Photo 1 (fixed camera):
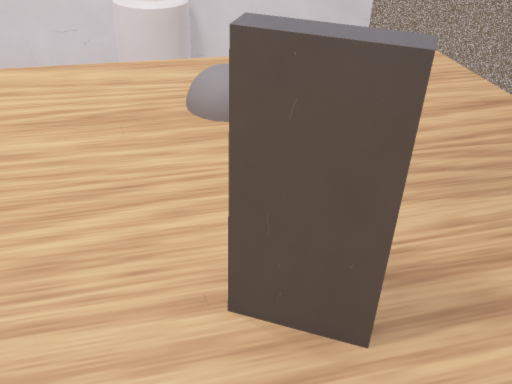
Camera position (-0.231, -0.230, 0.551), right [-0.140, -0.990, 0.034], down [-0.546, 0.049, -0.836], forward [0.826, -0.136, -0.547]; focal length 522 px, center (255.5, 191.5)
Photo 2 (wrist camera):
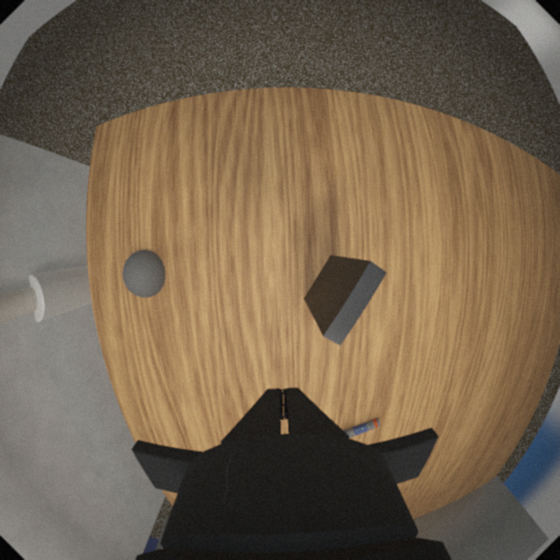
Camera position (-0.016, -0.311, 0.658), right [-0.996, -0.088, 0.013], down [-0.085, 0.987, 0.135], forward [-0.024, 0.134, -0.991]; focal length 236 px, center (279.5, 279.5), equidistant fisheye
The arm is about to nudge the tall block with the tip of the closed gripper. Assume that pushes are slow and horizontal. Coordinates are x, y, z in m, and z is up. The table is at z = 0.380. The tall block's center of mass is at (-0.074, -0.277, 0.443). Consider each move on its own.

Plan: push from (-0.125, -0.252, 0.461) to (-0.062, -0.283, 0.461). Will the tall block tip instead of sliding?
Yes.

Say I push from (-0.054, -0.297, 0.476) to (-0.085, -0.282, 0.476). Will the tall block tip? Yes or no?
Yes
